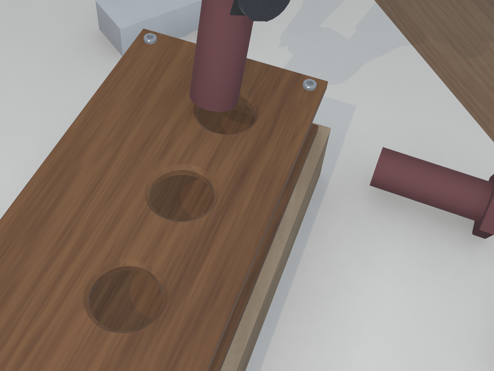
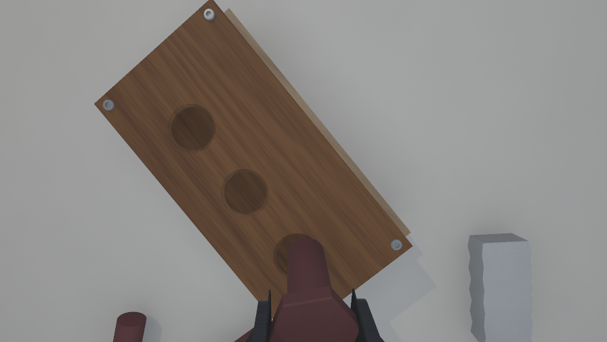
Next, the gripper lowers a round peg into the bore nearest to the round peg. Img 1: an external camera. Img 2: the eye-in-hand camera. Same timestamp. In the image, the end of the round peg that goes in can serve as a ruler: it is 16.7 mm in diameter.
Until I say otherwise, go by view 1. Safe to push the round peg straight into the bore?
No. Swing the round peg's rear end 6 degrees left and 10 degrees closer to the camera, pivoting on its tip. Shift the round peg 4.5 mm right and 2.1 mm closer to the camera. Then guide it straight in.

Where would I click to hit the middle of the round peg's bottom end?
(213, 97)

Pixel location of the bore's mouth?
(226, 110)

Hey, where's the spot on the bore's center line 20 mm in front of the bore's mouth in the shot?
(229, 65)

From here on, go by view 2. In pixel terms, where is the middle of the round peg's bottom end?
(305, 254)

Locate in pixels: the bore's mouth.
(297, 257)

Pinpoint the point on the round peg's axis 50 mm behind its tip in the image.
(313, 334)

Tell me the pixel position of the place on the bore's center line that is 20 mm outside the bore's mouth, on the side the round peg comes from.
(293, 273)

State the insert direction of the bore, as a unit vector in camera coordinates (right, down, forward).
[0.05, -0.07, 1.00]

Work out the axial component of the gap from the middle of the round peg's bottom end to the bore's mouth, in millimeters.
3.8 mm

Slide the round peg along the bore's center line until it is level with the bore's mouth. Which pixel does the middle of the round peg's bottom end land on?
(306, 251)

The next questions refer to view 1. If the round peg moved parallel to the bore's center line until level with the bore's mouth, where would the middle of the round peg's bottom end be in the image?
(213, 105)
